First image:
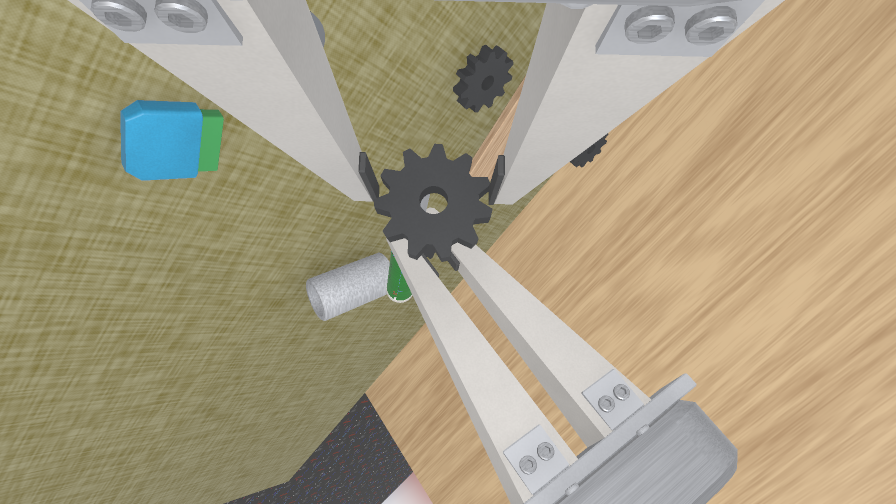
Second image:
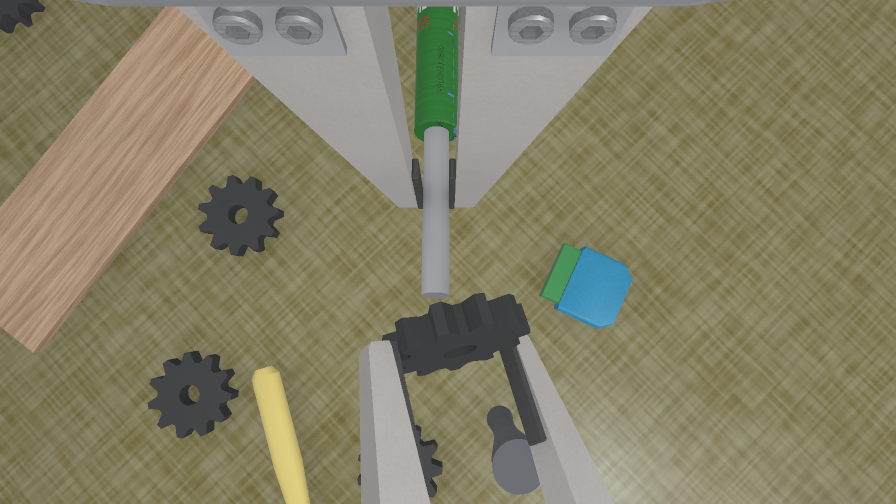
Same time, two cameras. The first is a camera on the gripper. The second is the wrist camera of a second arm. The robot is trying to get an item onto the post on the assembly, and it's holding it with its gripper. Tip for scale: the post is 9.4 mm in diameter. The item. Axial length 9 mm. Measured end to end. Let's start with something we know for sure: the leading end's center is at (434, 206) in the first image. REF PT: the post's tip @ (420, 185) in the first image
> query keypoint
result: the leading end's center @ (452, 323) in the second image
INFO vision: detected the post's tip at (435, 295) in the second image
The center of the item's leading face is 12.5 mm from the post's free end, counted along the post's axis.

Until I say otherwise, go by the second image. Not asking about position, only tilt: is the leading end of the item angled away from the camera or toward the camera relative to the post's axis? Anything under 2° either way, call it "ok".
Away
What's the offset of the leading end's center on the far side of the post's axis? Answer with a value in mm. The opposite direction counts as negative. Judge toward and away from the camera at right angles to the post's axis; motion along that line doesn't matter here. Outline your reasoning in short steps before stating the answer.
The second image: leading end at (452, 323), post at (435, 295)
The first image: leading end at (434, 206), post at (420, 185)
Let g be the gap along the axis, d the offset away from the second image's camera, and s the offset to the right in the second image
s ≈ 5.5 mm
In the second image it looks 8.2 mm out along the axis: 0.97 g + 0.24 d = 8.2
In the first image it looks 6.5 mm across the axis (right is positive): -0.65 d - 0.76 s = 6.5
Solving: g = 12.5 mm, d = -16.4 mm
=> -16.4
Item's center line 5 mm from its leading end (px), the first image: (433, 202)
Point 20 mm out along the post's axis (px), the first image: (425, 156)
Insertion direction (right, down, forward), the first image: [-0.15, 0.41, 0.90]
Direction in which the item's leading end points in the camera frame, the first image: [-0.01, 0.18, 0.98]
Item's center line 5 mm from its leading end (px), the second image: (457, 339)
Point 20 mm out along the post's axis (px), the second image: (434, 356)
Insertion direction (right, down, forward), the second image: [0.00, -0.95, 0.32]
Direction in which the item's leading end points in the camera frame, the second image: [-0.25, -0.86, 0.43]
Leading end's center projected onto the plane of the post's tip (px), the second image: (452, 282)
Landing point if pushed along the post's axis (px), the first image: (429, 222)
